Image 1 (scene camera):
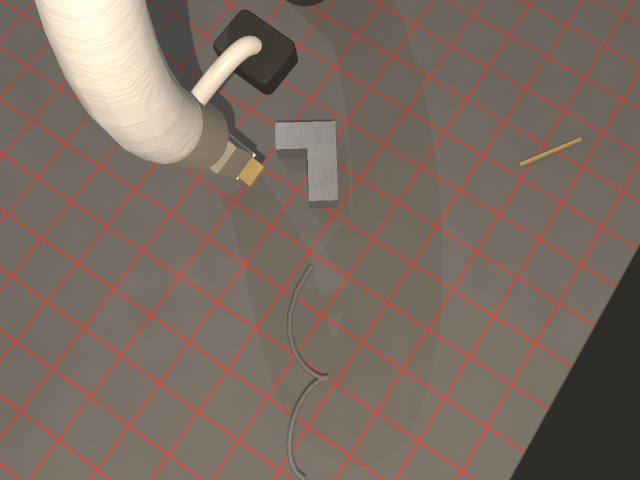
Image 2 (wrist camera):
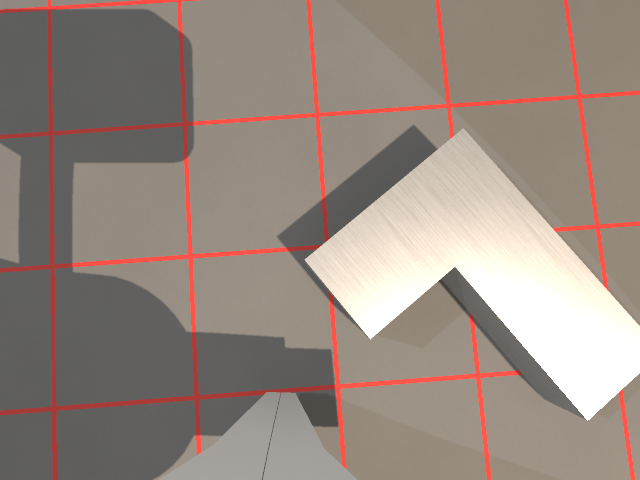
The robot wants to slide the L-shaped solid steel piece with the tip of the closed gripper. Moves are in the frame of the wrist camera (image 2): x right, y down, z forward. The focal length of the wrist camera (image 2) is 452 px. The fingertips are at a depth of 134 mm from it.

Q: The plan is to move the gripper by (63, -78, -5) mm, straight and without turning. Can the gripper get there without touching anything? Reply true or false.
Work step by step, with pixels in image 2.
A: Path of the gripper's tip: (281, 404) to (501, 137)
Height above the table: 9 mm to 23 mm
After 27 mm, a finger hits the L-shaped solid steel piece at (363, 330).
Answer: false

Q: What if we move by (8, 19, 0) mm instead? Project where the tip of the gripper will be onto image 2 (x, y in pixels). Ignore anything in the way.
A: (308, 467)

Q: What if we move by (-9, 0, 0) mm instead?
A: (249, 404)

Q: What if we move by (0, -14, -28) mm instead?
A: (270, 389)

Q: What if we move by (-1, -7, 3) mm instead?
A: (277, 376)

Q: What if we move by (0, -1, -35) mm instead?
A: (267, 458)
